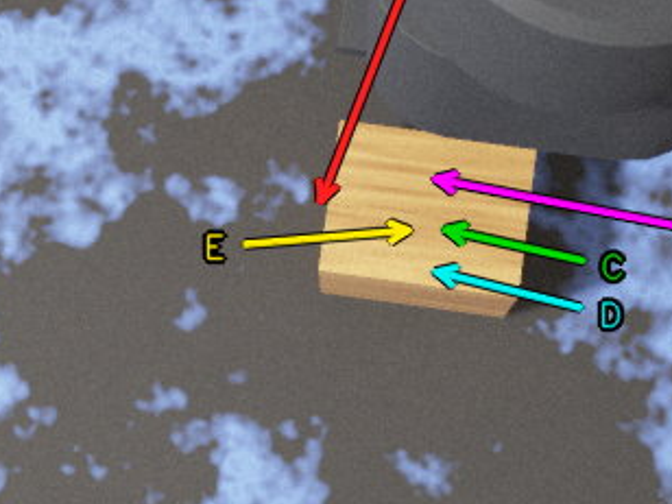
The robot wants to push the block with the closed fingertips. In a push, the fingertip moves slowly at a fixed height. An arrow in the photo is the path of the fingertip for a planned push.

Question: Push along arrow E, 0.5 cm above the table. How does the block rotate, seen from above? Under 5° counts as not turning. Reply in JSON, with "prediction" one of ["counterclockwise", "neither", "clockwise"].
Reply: {"prediction": "neither"}
